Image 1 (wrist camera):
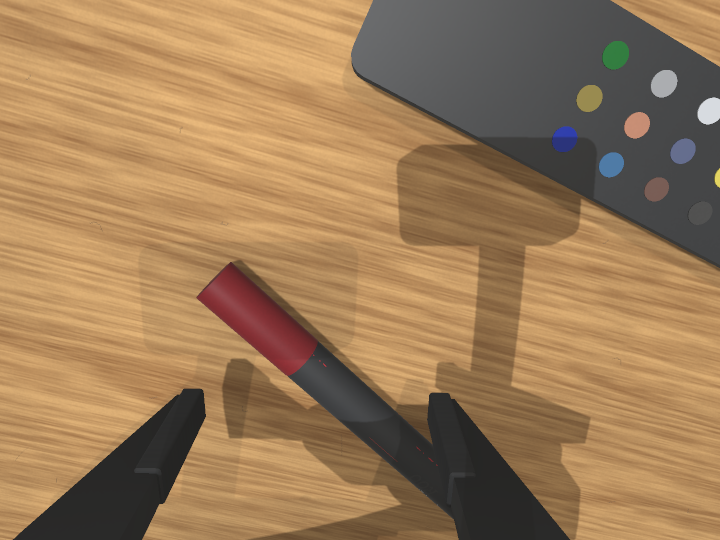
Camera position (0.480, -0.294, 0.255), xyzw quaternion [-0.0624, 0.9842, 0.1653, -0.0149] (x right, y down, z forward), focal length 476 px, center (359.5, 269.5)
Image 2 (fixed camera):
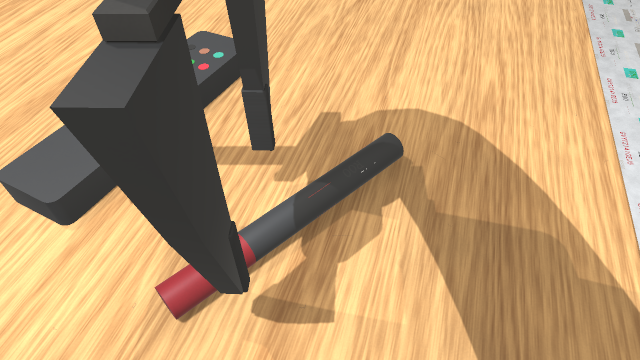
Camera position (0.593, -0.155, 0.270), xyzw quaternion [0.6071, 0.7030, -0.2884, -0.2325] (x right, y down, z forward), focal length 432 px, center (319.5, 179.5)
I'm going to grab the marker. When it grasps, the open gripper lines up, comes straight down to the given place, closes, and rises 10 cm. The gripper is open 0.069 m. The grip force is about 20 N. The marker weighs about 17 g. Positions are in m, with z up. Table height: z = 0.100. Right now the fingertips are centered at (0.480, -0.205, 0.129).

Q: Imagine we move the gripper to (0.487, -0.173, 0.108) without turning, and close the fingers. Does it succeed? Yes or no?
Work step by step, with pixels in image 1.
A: Open fingertips: (202, 441) and (387, 444)
Their height above the table: 0.008 m
Way in: a finger hits the marker at (405, 461).
Answer: No

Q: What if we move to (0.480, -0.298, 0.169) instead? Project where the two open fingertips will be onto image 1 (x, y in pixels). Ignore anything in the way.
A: (147, 73) and (555, 85)

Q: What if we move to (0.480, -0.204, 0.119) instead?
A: (214, 387) and (422, 390)

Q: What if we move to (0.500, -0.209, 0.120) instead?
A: (153, 370) and (367, 374)
